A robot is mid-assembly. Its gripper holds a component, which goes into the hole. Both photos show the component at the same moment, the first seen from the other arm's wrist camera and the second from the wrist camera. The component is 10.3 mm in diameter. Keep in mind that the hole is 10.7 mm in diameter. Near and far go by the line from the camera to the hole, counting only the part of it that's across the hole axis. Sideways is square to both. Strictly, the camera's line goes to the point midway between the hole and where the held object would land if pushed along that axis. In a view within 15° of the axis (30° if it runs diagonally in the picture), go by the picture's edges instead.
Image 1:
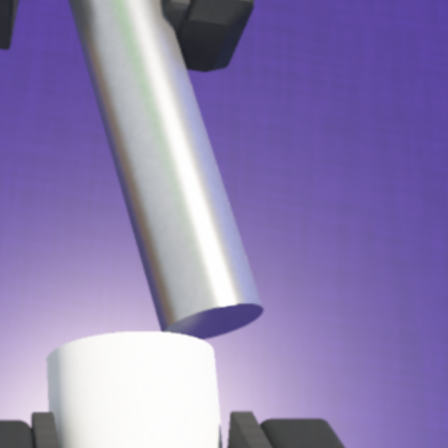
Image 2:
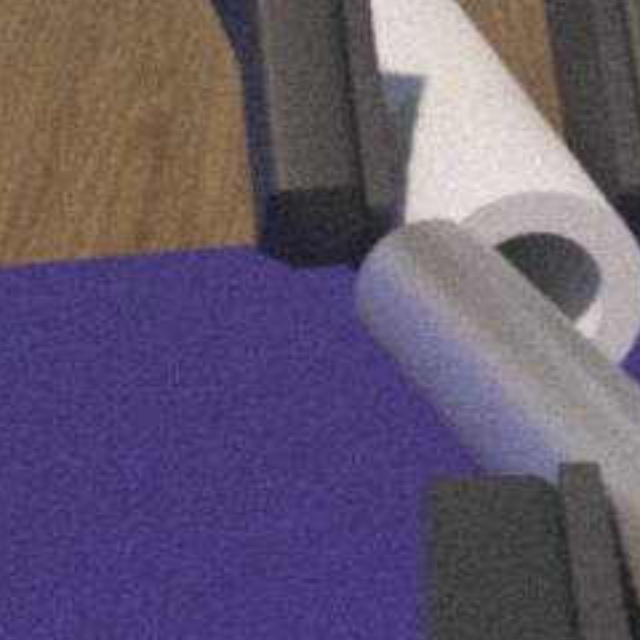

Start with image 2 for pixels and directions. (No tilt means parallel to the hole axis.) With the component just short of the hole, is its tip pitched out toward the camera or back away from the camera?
Out toward the camera
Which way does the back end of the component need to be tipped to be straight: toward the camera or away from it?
The back end needs to be tipped toward the camera.
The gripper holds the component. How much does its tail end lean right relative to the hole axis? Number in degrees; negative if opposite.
+9
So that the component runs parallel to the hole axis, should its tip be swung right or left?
Right
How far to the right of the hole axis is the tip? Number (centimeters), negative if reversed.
-0.6
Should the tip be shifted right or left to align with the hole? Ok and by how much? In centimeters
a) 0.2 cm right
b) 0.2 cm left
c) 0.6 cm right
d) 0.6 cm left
c
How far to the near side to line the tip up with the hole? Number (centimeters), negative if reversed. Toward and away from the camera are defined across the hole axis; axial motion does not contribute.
-0.6
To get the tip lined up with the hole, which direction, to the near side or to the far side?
Far side
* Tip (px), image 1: [212, 323]
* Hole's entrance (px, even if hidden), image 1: [129, 357]
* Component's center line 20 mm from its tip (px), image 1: [160, 150]
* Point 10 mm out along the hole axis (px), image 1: [123, 266]
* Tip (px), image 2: [425, 288]
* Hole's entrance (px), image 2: [532, 301]
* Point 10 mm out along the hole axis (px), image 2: [568, 362]
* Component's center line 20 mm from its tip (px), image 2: [548, 419]
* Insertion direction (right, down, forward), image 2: [-0.17, -0.35, 0.92]
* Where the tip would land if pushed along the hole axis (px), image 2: [418, 272]
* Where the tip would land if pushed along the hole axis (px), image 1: [215, 348]
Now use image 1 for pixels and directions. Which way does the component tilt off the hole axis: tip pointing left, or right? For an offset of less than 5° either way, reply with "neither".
Right
